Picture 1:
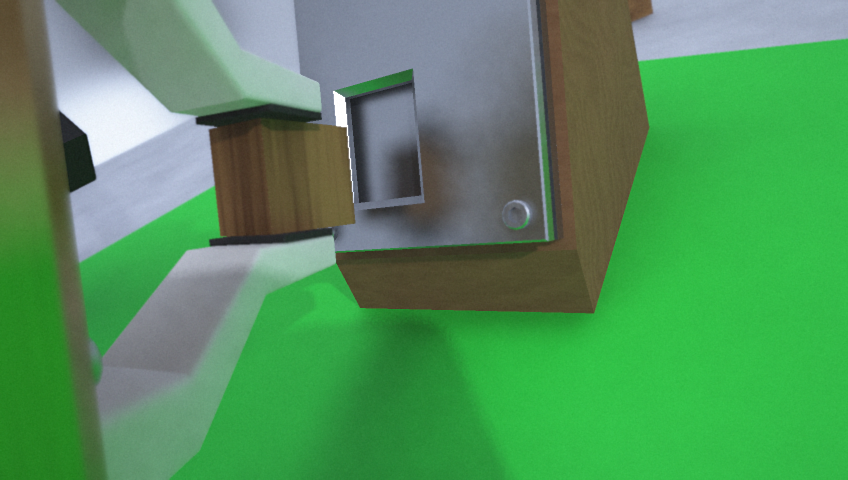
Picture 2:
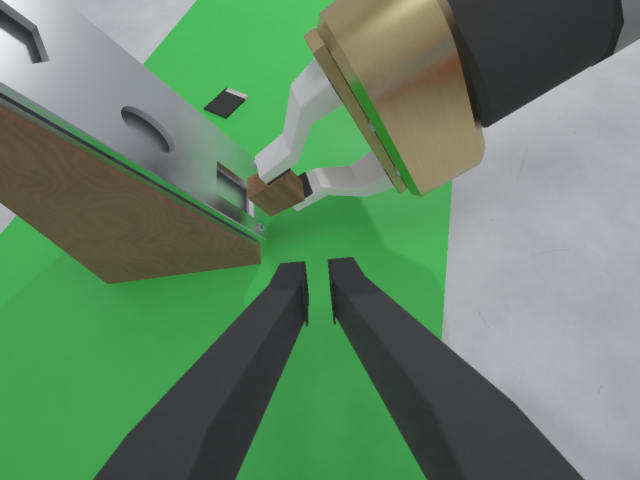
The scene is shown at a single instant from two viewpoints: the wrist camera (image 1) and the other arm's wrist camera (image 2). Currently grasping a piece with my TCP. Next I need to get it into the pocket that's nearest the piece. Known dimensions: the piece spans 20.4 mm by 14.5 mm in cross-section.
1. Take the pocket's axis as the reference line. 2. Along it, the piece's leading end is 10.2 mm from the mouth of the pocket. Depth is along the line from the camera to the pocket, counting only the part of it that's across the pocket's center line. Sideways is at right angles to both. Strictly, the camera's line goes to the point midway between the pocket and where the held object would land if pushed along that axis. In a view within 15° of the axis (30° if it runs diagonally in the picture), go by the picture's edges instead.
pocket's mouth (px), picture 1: [376, 144]
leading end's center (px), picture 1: [325, 178]
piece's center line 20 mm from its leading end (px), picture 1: [252, 179]
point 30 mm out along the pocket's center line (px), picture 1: [273, 130]
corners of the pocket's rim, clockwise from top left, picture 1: [339, 96], [406, 78], [416, 195], [349, 203]
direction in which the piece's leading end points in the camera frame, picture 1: [0.53, -0.11, 0.84]
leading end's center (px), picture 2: [258, 197]
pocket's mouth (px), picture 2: [235, 189]
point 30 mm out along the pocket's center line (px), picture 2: [278, 165]
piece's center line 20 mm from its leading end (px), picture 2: [288, 182]
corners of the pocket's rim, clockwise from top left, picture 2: [219, 164], [250, 187], [251, 213], [218, 192]
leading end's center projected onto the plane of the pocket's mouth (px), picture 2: [245, 205]
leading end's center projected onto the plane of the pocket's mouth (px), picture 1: [356, 179]

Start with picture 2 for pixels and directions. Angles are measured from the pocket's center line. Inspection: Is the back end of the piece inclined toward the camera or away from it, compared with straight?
The back end is inclined 2.0° away from the camera.

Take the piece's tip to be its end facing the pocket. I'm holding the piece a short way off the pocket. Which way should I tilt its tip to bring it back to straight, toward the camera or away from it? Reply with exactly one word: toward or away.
away

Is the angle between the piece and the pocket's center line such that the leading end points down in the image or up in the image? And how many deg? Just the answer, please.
up, 1.2°

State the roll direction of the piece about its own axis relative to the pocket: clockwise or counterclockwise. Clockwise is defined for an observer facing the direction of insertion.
clockwise

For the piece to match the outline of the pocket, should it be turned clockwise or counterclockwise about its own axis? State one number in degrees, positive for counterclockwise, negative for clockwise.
+1.9

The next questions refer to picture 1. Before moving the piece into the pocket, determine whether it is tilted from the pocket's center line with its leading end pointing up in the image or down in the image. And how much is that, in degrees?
up, 2.1°

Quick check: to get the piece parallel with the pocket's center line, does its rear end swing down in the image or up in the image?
up

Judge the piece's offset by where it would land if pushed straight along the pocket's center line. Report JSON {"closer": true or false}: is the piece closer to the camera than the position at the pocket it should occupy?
{"closer": false}

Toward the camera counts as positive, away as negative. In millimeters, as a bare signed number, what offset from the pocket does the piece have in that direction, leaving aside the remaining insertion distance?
-5

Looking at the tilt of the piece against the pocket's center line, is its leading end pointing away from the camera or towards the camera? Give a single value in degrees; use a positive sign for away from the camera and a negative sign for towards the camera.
+1.0
